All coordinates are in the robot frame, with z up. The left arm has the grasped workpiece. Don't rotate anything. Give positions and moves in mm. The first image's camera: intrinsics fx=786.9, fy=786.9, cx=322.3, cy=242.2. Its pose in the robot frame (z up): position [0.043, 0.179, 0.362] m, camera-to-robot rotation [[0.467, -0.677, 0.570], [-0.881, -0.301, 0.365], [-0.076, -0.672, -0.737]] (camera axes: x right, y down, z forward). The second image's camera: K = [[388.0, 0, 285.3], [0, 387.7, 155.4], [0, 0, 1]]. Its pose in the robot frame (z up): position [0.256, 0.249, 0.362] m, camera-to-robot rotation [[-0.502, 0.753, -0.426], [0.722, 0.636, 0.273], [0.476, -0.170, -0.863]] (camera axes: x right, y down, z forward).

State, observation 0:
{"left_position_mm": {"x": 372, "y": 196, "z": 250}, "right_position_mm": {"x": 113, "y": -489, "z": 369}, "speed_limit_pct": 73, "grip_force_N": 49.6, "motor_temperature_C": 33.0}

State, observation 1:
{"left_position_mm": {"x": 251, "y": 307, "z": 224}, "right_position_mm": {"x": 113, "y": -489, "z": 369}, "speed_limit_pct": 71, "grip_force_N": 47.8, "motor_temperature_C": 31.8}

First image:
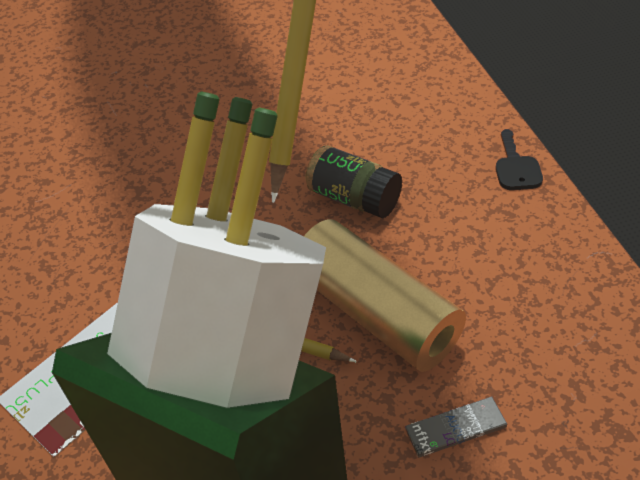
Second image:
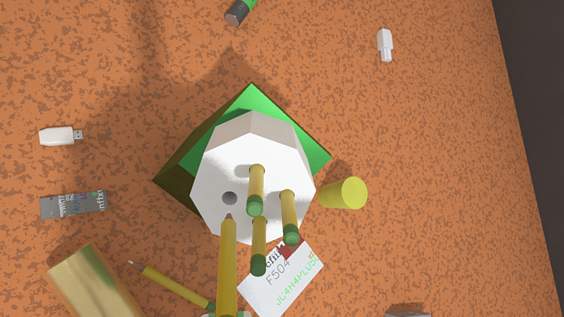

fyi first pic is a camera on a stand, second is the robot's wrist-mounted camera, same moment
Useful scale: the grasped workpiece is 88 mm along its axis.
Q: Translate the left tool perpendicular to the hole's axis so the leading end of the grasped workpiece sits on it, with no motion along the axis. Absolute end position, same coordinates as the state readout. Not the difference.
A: {"x": 251, "y": 305, "z": 224}

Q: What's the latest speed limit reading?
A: 71%
